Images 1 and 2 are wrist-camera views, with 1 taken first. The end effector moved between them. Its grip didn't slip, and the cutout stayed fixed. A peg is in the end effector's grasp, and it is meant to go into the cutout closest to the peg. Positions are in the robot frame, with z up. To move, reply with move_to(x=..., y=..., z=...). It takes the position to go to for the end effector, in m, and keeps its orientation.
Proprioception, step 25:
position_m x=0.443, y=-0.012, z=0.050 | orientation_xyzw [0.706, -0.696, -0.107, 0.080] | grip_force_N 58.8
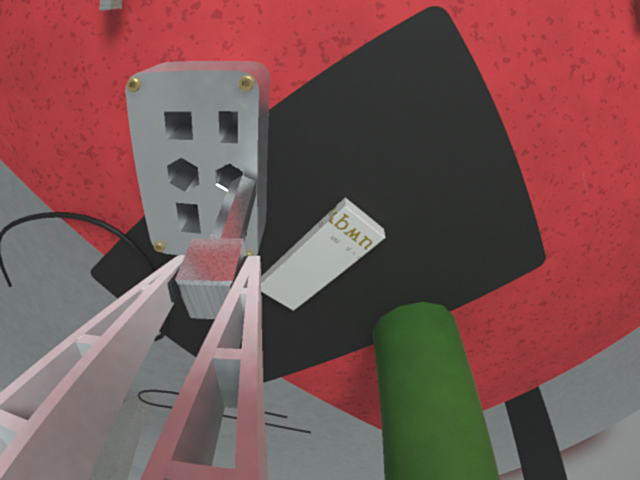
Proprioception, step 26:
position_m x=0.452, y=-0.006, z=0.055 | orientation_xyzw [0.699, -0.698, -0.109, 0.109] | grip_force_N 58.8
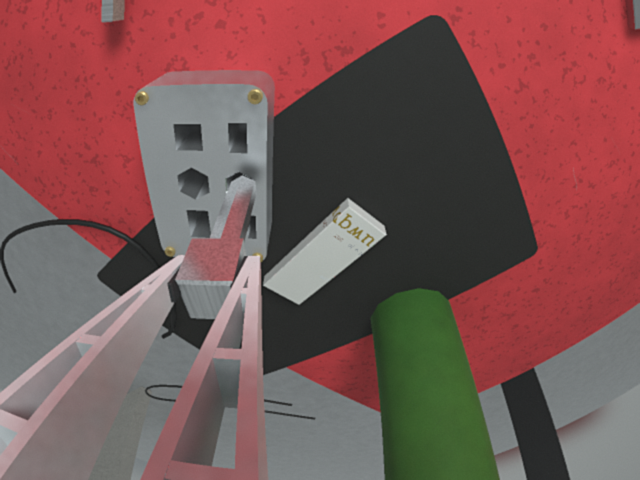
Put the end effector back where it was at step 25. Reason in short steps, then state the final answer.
Now at x=0.452, y=-0.006, z=0.055
Move by x=-0.009, y=-0.006, z=-0.005
x: 0.452 - 0.009 = 0.443
y: -0.006 - 0.006 = -0.012
z: 0.055 - 0.005 = 0.050
Final answer: move_to(x=0.443, y=-0.012, z=0.050)
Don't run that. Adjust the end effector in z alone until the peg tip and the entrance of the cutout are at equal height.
move_to(x=0.452, y=-0.006, z=0.048)
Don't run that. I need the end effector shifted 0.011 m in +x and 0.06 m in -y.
move_to(x=0.463, y=-0.066, z=0.055)
